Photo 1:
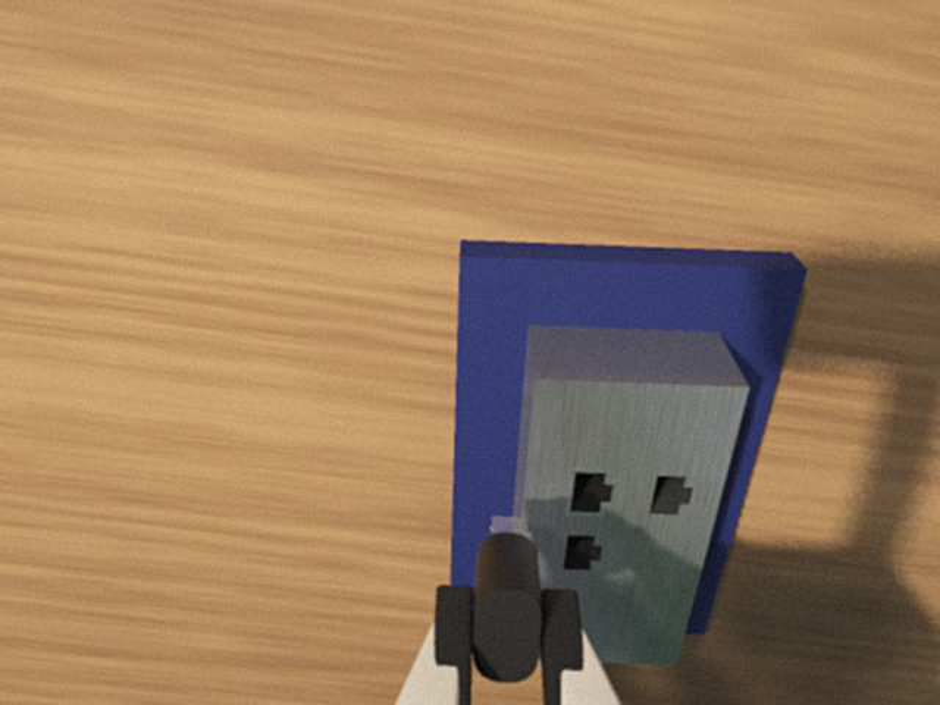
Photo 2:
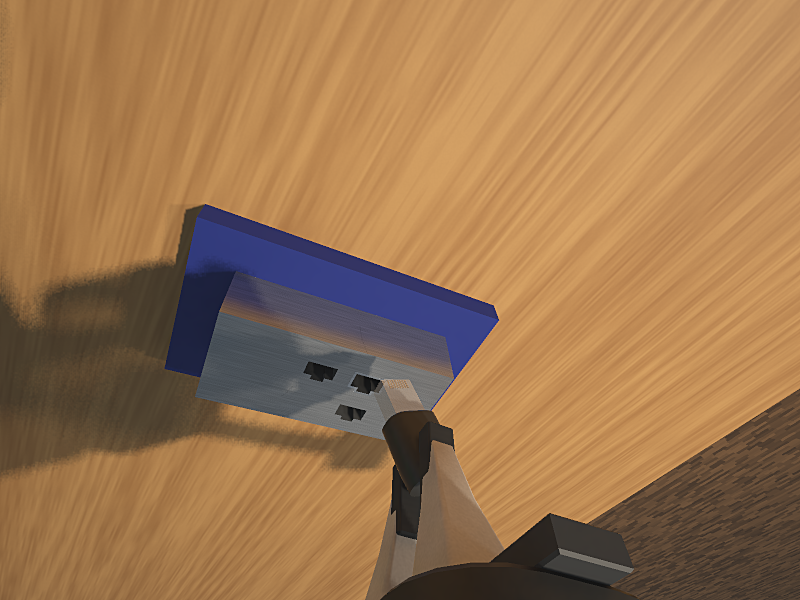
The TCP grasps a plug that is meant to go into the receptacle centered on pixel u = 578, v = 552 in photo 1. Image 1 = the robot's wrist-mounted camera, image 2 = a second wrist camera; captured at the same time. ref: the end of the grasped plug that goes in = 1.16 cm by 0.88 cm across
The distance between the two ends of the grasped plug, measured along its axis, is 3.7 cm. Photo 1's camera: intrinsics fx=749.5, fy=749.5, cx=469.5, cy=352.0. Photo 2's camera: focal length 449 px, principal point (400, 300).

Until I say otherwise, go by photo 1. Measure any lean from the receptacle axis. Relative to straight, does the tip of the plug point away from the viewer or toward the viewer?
away

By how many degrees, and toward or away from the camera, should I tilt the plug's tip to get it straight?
19 degrees, toward the camera.

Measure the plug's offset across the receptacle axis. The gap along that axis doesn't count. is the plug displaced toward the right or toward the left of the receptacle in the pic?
toward the left

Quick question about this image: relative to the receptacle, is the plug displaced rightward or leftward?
It's displaced leftward.

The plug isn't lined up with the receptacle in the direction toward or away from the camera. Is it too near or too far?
Too near

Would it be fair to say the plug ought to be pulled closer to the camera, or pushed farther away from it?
pushed
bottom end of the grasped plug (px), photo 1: (506, 541)
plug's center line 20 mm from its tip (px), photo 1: (506, 587)
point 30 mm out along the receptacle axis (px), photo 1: (594, 654)
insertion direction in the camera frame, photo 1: [0.02, -0.50, 0.86]
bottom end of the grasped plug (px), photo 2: (391, 385)
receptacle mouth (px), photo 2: (320, 371)
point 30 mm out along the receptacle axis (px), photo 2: (313, 436)
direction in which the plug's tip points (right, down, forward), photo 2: [-0.37, -0.64, 0.67]
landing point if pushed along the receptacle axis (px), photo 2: (389, 350)
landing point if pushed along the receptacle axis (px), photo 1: (504, 487)

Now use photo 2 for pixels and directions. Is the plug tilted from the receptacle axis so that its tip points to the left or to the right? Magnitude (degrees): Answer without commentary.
19° left

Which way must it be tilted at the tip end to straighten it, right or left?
right
